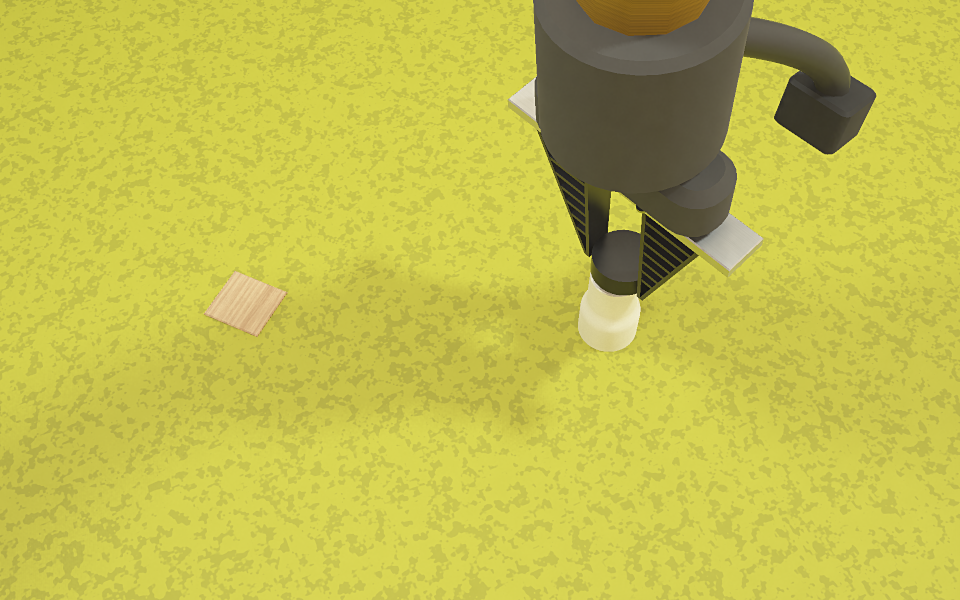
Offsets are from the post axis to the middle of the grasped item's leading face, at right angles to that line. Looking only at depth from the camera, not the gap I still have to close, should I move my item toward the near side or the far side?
Toward the far side.
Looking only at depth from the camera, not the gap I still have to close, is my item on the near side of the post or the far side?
It's on the near side.
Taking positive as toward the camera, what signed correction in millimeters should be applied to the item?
-1.3 mm
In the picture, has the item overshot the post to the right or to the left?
It has overshot to the right.
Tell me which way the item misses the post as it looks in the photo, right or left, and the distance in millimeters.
Right, 2.4 millimeters
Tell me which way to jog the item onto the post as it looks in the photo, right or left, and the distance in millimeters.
Left, 2.4 millimeters
